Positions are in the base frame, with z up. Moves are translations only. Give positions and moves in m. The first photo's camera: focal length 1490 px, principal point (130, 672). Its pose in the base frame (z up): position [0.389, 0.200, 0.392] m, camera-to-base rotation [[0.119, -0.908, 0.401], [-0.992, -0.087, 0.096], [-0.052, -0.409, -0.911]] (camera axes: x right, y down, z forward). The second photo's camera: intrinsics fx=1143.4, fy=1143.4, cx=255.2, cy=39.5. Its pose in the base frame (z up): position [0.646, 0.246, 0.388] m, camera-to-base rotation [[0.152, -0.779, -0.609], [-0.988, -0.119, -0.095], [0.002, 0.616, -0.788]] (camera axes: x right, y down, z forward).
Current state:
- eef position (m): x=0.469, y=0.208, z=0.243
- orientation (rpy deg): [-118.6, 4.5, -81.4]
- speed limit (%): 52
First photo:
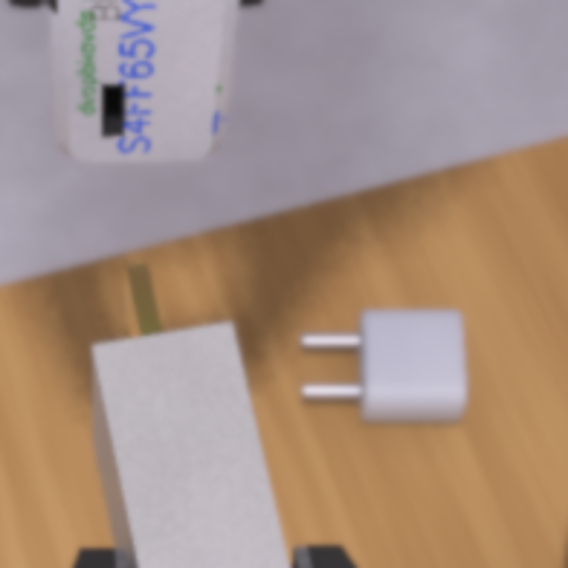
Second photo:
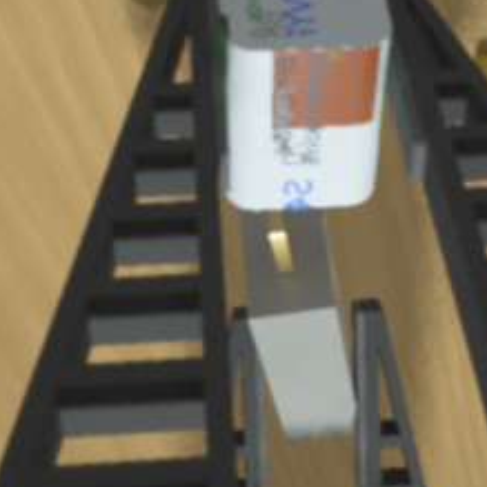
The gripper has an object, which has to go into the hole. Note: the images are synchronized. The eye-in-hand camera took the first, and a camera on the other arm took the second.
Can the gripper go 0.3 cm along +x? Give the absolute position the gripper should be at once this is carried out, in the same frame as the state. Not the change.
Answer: x=0.472, y=0.208, z=0.243
